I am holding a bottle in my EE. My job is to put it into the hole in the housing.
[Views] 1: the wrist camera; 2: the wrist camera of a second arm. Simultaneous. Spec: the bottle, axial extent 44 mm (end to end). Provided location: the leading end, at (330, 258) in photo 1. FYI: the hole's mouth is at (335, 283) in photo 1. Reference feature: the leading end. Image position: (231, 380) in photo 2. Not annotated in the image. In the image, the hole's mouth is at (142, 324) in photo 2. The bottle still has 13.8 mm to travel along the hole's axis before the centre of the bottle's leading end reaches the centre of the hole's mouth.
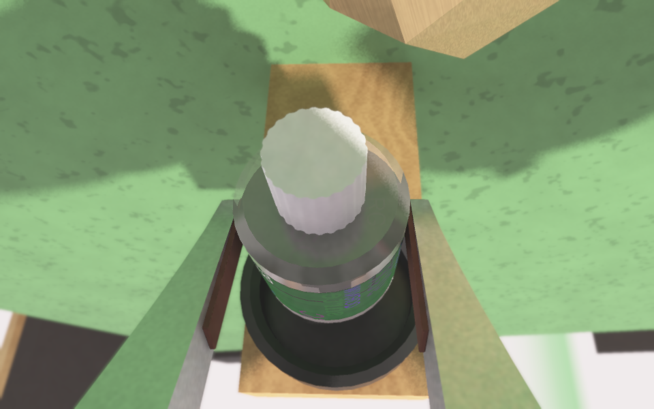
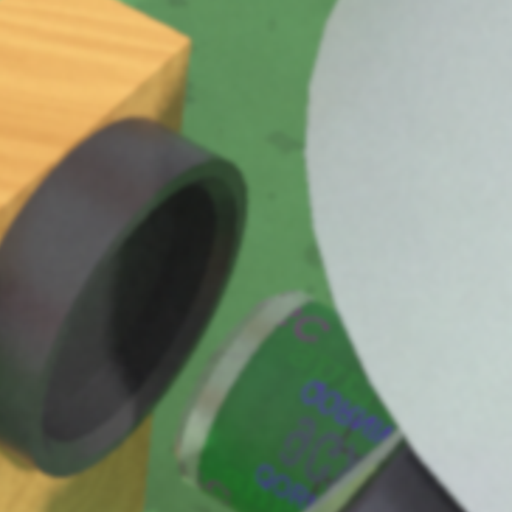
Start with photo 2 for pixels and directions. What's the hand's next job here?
It's lined up and straight, so guide it straight in.
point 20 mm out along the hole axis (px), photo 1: (331, 256)
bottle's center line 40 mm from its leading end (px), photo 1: (315, 165)
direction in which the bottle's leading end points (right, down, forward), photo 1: [0.05, 0.44, 0.90]
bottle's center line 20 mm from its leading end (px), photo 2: (363, 459)
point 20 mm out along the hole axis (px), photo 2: (270, 400)
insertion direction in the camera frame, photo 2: [-0.78, -0.53, 0.35]
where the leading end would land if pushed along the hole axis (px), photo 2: (145, 328)
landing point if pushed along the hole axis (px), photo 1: (332, 276)
